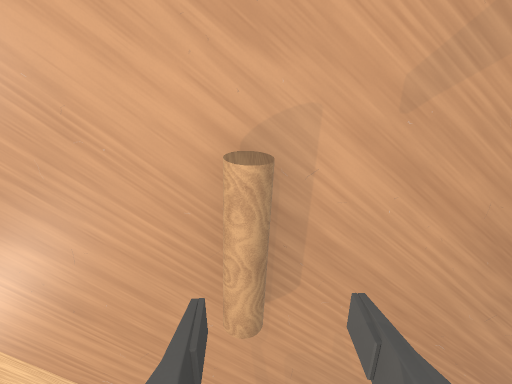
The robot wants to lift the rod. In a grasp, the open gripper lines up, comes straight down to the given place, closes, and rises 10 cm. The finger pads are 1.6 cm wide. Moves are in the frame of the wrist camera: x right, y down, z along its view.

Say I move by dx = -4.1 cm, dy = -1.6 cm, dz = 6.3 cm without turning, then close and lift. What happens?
A finger hits the rod on the way in.

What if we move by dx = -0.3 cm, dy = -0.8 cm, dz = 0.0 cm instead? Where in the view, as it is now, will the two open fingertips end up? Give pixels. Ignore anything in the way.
(198, 291) and (340, 286)

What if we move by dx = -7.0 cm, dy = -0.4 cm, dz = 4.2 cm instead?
(75, 270) and (178, 267)

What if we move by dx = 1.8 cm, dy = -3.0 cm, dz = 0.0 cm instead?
(259, 226) and (400, 222)

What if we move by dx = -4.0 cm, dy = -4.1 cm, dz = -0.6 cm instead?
(78, 195) and (232, 192)

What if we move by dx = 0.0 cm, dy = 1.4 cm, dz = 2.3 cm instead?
(215, 325) and (331, 320)

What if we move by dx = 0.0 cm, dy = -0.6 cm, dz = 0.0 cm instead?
(206, 295) and (348, 291)
